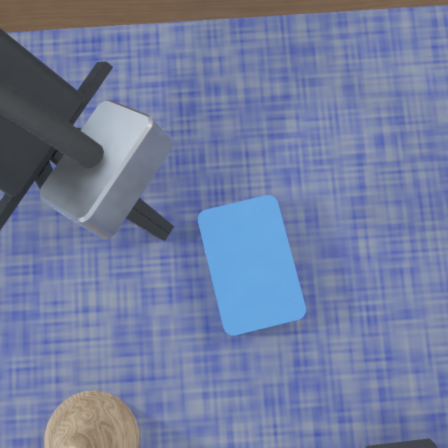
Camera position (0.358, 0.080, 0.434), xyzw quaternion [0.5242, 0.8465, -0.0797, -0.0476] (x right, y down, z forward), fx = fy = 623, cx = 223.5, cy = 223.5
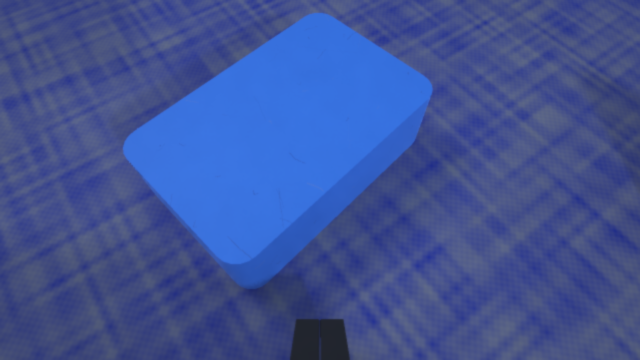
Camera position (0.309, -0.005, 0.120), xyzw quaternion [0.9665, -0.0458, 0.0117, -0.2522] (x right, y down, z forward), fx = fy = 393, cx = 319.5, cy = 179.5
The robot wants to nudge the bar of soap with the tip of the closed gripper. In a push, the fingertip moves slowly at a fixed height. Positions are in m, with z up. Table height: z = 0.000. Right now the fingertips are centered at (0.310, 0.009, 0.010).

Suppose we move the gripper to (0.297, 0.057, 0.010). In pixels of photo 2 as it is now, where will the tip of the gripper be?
(264, 183)

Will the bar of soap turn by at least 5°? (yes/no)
yes

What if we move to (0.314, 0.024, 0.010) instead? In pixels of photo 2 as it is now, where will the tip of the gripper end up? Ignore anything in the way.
(328, 280)
